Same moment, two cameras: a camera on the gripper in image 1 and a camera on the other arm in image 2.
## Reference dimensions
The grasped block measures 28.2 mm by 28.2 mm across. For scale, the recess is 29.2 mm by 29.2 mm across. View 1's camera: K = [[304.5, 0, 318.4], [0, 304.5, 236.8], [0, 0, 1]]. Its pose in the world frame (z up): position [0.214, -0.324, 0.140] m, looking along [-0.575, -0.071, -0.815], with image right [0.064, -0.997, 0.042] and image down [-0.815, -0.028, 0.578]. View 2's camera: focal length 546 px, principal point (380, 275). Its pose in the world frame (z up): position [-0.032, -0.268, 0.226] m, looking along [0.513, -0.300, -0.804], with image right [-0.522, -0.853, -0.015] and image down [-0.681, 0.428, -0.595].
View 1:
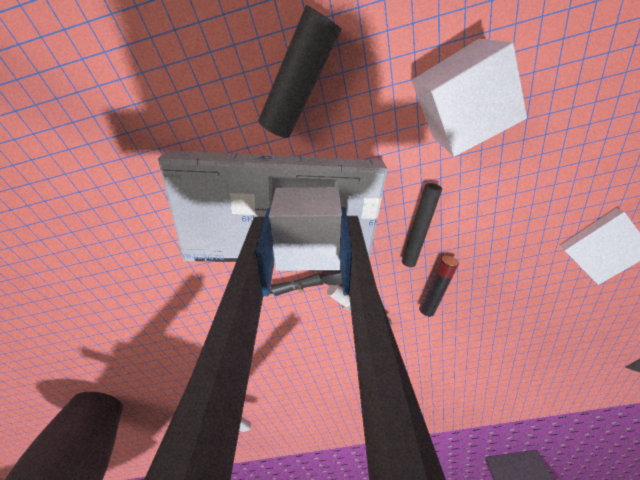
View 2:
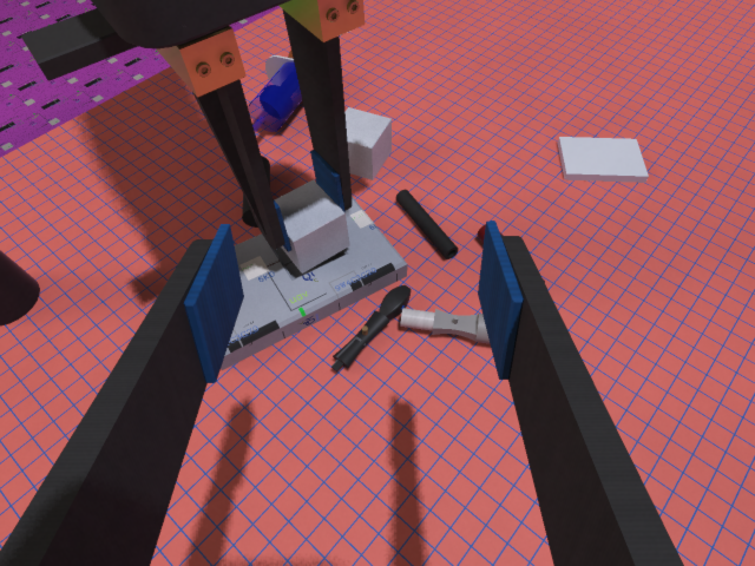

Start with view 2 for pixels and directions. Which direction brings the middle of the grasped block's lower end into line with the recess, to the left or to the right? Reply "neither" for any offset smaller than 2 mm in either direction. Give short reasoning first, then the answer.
Leading end at (311, 242), recess at (306, 246)
Gap along the axis ≈ 2.6 mm
Pushed straight in, it lands at (312, 245)
Its miss has a component of 5.9 px to the right
Scale that way ≈ 1.98 px/mm
Offset = 5.9 / 1.98 = 3.0 mm
So: left
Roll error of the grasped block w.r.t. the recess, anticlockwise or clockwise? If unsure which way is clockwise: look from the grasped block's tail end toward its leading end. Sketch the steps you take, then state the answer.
Across its leading end, its midline runs from (287, 255) to (334, 229)
Matched to the recess, that would run from (286, 254) to (336, 230)
So it's rolled about 4° anticlockwise
So: anticlockwise
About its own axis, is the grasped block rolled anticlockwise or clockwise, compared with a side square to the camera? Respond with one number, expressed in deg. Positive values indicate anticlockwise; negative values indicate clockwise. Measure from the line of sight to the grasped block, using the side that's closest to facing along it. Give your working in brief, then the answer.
Across its leading end, its midline runs from (287, 255) to (334, 229)
Square to the camera, that would run from (284, 248) to (338, 236)
So it's rolled about 21° anticlockwise
So: 21
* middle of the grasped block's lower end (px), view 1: (308, 213)
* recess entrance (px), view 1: (302, 208)
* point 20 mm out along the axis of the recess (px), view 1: (302, 231)
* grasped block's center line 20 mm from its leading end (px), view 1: (306, 238)
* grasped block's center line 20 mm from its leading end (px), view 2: (305, 215)
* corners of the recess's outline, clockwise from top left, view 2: (268, 239), (318, 216), (345, 253), (293, 277)
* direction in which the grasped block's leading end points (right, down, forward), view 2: [0.05, 0.58, 0.81]
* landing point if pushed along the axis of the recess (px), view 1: (308, 211)
